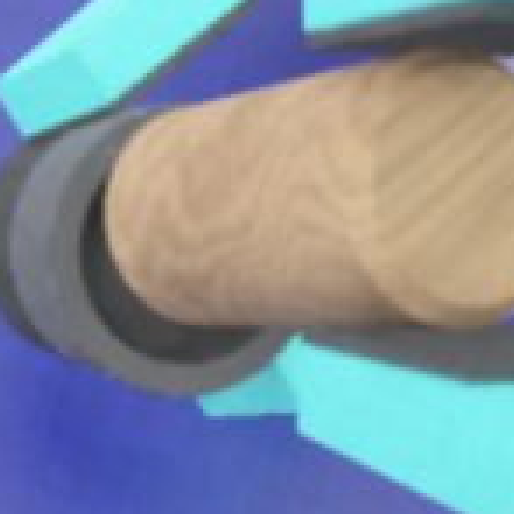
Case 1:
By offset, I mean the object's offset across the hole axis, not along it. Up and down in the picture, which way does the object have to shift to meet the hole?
Down

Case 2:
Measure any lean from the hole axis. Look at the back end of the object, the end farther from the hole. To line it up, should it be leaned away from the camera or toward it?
Toward it

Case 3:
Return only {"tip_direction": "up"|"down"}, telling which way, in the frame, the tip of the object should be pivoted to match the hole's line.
{"tip_direction": "up"}

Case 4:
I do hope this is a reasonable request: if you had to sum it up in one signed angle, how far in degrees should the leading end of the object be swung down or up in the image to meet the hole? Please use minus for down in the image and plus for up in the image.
+6°
